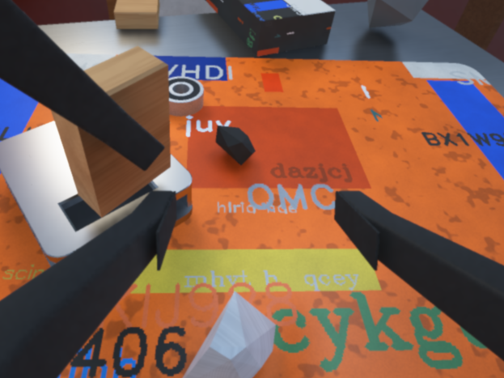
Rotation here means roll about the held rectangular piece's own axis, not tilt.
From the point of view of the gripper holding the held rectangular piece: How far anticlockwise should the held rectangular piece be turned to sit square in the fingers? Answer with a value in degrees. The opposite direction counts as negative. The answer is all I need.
-7.1
